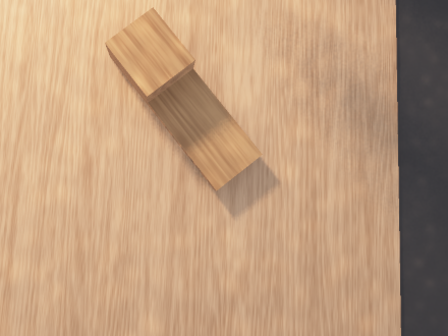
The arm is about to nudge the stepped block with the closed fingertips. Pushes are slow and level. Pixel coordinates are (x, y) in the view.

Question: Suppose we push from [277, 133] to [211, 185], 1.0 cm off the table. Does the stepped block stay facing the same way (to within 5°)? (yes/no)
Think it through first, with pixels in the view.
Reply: In the view, it goes mostly left.
The center of mass is at [169, 84].
The push's line passes below the center of mass.
Pushing left, below the center of mass, turns it clockwise.
Answer: no
